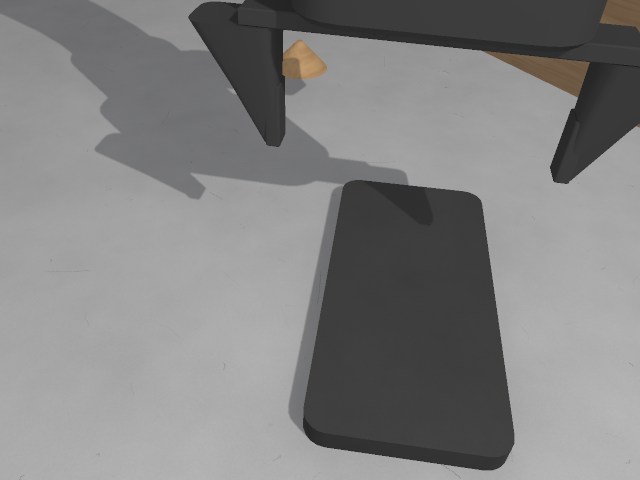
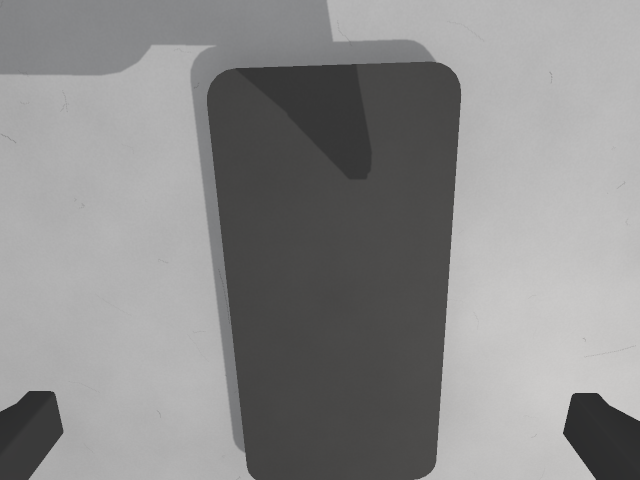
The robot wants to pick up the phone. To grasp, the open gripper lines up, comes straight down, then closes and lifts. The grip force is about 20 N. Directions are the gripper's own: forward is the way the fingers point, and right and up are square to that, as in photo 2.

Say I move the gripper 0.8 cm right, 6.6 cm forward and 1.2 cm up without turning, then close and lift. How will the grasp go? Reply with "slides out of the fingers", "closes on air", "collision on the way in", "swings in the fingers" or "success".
success

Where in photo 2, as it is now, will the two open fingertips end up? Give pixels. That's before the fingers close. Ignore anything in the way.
[185, 247] and [491, 249]

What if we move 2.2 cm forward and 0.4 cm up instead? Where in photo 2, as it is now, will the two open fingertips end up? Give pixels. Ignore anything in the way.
[107, 337] and [521, 339]
